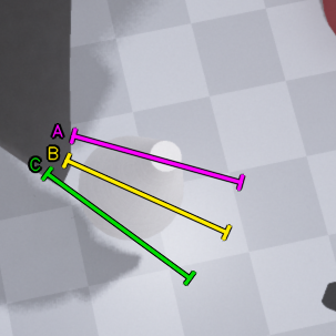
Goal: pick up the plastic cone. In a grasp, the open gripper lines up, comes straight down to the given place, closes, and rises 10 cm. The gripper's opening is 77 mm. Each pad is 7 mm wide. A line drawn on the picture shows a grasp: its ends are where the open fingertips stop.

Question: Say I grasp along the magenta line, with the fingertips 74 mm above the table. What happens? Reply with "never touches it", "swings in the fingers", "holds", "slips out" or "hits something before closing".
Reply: holds
